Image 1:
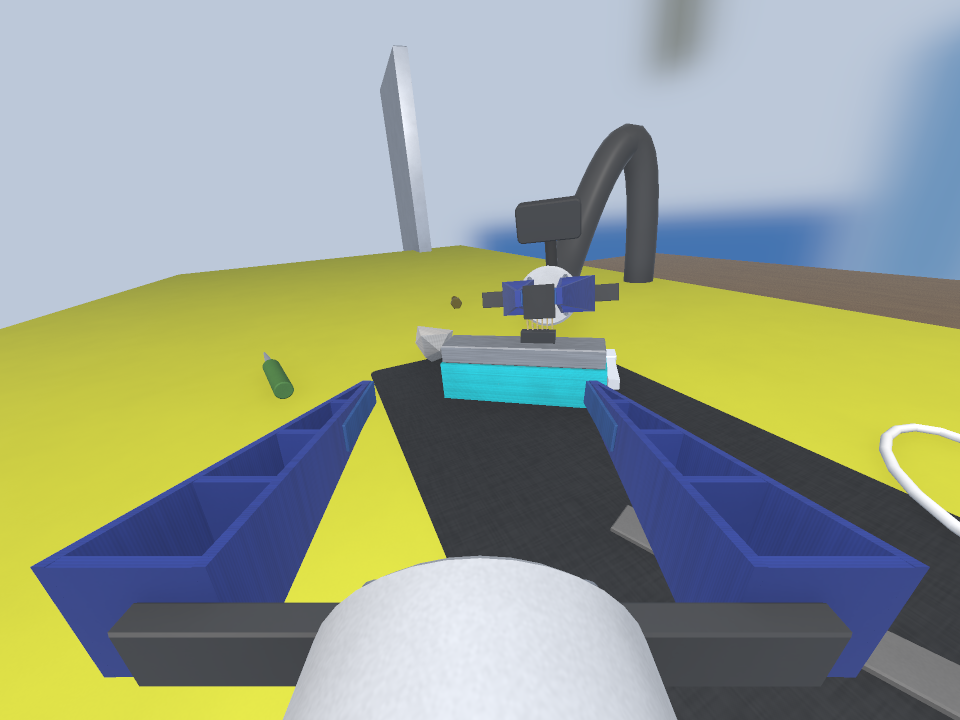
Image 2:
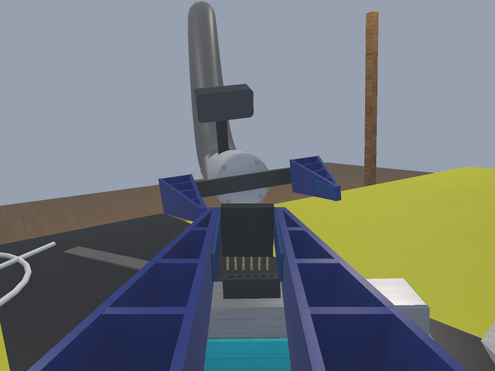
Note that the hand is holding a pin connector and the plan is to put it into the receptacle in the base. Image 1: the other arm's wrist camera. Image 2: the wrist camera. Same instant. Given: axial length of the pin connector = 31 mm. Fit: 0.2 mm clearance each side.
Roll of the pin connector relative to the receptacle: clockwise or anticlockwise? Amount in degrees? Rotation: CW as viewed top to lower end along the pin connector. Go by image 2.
2.6° anticlockwise

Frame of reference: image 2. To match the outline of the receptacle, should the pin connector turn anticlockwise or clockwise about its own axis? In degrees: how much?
2.6° clockwise

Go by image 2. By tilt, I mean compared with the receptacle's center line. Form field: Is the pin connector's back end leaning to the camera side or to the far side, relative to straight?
The back end leans 12.4° to the camera side.

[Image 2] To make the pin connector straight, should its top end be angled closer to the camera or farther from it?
It should be angled farther from the camera.

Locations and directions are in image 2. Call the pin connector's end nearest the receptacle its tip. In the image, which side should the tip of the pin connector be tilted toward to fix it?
Right

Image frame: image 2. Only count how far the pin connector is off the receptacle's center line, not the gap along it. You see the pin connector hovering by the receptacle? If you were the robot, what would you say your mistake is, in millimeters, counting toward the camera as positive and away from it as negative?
-3 mm

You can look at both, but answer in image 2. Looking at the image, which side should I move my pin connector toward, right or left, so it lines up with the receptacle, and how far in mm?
Right, 2 mm

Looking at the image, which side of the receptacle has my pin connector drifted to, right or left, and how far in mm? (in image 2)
Left, 2 mm
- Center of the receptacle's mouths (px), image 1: x=538, y=330
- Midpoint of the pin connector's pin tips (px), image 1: x=540, y=329
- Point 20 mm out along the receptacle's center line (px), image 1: x=537, y=303
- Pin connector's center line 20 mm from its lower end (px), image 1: x=539, y=301
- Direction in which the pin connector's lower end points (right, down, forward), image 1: [0.06, 0.98, 0.17]
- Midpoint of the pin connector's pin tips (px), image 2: x=247, y=269
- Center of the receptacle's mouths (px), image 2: x=251, y=276
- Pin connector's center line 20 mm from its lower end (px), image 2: x=247, y=229
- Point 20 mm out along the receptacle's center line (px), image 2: x=249, y=232
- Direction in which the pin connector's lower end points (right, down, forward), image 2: [0.00, 0.93, 0.38]
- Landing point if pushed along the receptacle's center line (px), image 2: x=247, y=273
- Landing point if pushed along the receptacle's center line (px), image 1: x=540, y=331
